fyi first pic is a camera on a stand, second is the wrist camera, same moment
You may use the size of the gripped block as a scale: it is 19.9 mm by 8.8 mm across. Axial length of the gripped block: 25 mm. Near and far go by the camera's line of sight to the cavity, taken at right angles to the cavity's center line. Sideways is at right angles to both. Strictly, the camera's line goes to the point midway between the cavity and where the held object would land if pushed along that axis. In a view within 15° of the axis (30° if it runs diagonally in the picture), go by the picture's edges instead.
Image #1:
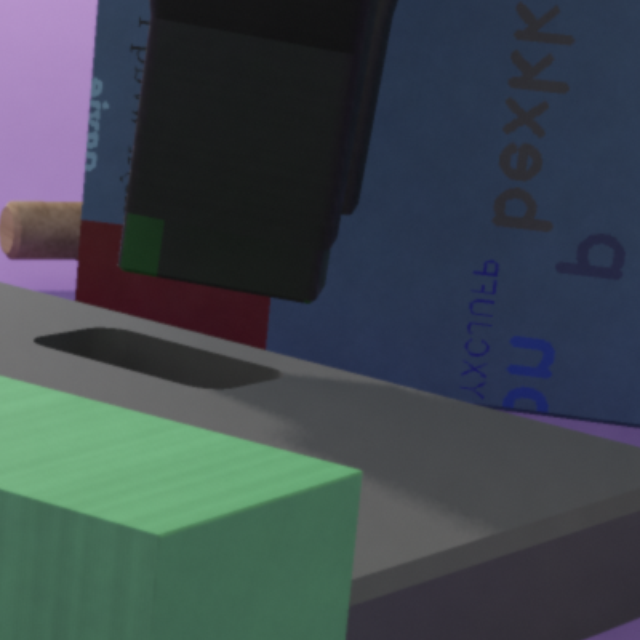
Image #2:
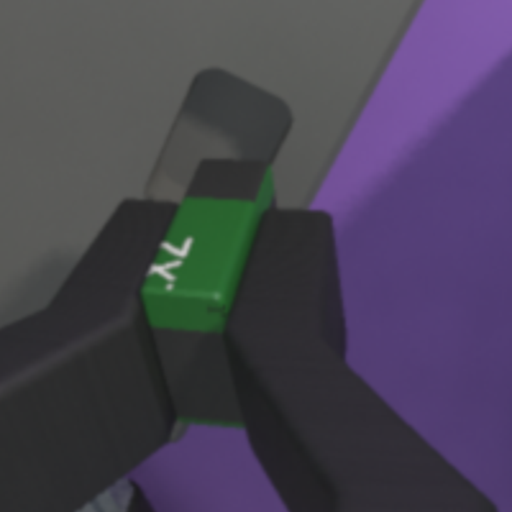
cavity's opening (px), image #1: (157, 357)
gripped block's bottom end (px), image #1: (221, 279)
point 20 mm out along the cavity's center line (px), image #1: (174, 156)
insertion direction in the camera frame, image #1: [-0.09, 0.97, 0.24]
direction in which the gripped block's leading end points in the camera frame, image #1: [-0.14, 0.95, 0.27]
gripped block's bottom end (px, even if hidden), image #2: (245, 225)
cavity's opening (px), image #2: (215, 159)
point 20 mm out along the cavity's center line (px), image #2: (175, 247)
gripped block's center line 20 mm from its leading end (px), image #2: (207, 335)
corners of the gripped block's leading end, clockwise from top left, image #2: (203, 159), (267, 161), (286, 286), (226, 283)
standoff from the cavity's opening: 8 mm
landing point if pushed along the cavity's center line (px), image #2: (257, 193)
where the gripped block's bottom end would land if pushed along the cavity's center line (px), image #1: (215, 352)
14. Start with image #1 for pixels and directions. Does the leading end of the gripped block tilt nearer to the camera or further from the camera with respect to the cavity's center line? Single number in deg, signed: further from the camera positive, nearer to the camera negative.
2
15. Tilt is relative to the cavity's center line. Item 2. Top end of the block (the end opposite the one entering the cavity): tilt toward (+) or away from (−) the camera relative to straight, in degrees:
2°
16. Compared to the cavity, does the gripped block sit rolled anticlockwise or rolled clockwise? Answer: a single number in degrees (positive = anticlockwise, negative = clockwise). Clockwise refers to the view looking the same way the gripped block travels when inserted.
29
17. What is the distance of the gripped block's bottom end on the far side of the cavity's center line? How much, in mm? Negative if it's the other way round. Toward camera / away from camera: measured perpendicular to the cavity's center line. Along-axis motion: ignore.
4
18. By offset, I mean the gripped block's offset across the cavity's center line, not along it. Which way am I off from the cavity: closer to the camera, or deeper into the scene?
Deeper into the scene.
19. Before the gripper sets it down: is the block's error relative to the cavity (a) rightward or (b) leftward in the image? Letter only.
a
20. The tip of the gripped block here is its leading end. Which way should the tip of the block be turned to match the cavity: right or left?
Right
